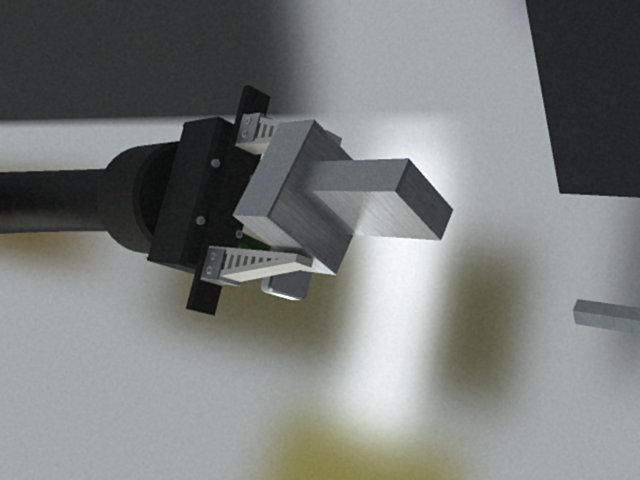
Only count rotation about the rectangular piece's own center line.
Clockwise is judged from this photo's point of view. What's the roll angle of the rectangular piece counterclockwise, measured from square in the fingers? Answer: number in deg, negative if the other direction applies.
-15
